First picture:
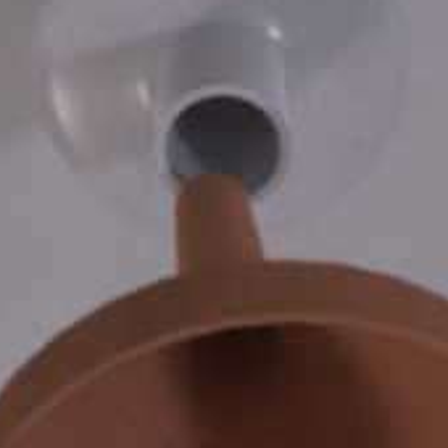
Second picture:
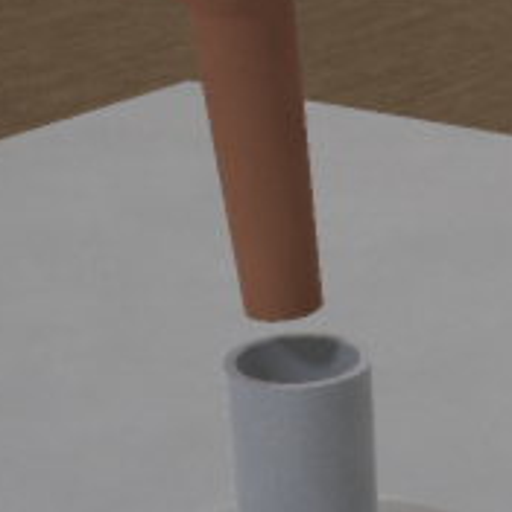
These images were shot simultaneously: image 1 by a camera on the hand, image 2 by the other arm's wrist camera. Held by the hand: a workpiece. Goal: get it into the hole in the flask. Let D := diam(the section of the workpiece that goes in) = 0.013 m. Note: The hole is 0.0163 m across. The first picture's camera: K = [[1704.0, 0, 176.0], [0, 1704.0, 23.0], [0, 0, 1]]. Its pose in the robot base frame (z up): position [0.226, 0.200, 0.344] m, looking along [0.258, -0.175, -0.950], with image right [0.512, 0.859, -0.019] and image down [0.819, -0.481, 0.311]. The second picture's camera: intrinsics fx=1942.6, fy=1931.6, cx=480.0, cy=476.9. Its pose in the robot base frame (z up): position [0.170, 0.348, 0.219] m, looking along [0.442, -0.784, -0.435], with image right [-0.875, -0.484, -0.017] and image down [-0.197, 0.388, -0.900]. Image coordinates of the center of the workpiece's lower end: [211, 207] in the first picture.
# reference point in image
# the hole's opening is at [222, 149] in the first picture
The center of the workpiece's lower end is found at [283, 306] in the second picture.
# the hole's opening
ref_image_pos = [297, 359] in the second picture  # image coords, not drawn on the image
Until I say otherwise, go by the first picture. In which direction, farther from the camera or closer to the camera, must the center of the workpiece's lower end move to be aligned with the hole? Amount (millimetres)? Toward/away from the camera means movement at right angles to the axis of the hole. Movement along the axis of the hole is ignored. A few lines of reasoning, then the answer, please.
The first picture: tip at [211, 207], hole at [222, 149]
The second picture: tip at [283, 306], hole at [297, 359]
Let g be the gap along the axis, d the offset away from the first picture's camera, and s the offset to the right in the first picture
s ≈ -1.6 mm
In the first picture it looks 8.0 mm out along the axis: 0.38 g + 0.92 d + 0.01 s = 8.0
In the second picture it looks 7.0 mm out along the axis: 0.93 g + 0.34 d - 0.16 s = 7.0
Solving: g = 4.8 mm, d = 6.7 mm
So: 6.7 mm closer
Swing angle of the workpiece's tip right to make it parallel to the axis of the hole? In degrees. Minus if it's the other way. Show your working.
Tip at [211, 207]
50 mm back along its center line: [243, 400]
If it were straight, that would be at [212, 395]
The difference has a component of 31.5 px right
At about 9.05 px/mm, that's 31.5 / 9.05 = 3.5 mm
Its back end leans asin(3.5 / 50) = 4° that way, so its tip points left
So: +4
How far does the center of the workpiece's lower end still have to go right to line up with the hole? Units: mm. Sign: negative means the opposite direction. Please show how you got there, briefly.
Tip at [211, 207], hole at [222, 149]
Gap along the axis ≈ 4.8 mm
Pushed straight in, it lands at [211, 193]
Its miss has a component of 11.4 px left
Scale that way ≈ 7.13 px/mm
Offset = 11.4 / 7.13 = 1.6 mm
So: +1.6
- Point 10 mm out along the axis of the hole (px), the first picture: [223, 177]
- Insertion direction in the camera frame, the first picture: [0.02, -0.31, 0.95]
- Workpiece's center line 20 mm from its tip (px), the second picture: [263, 161]
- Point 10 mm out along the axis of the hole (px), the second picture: [293, 287]
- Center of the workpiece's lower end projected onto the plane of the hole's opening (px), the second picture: [286, 341]
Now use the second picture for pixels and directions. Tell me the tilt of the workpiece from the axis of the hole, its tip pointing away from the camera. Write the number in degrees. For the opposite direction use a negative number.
+1
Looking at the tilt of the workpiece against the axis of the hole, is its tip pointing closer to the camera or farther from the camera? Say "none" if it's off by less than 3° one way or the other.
none
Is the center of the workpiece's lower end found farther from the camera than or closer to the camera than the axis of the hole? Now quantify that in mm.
6.7 mm farther
